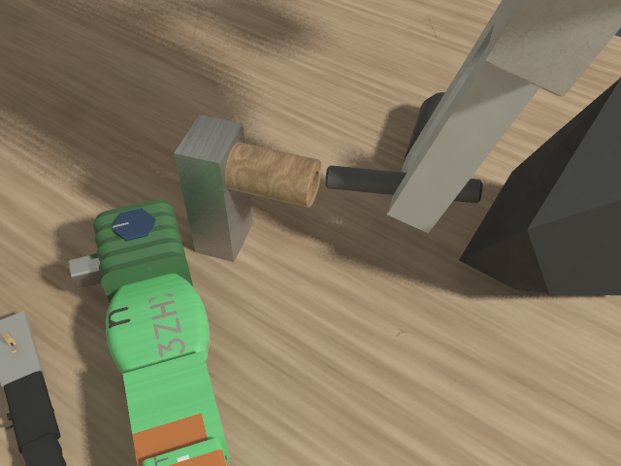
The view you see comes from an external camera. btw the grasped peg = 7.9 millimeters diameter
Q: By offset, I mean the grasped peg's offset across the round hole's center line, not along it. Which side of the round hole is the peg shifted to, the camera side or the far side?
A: The far side, 10.5 mm.
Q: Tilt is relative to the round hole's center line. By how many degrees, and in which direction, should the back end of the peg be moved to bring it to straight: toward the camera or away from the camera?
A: 3°, toward the camera
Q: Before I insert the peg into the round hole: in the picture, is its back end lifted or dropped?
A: Lifted
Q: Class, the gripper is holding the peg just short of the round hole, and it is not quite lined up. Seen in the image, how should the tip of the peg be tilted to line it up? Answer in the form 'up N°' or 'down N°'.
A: up 7°
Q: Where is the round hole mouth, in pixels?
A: (314, 183)
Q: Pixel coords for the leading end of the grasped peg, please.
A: (326, 176)
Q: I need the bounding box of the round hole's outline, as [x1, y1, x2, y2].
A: [311, 171, 318, 196]
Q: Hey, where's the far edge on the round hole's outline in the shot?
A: (317, 184)
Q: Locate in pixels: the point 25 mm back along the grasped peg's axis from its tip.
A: (401, 183)
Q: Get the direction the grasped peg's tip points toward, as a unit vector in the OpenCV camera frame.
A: [-0.98, -0.11, 0.14]
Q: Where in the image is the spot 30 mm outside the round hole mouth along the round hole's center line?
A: (406, 204)
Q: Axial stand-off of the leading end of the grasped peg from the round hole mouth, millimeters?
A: 1.3 mm
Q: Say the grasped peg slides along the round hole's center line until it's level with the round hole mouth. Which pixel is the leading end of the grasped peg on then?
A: (323, 175)
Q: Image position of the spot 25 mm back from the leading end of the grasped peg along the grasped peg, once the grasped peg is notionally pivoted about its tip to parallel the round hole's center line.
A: (399, 192)
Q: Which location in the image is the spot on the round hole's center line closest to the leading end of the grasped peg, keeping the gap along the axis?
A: (318, 184)
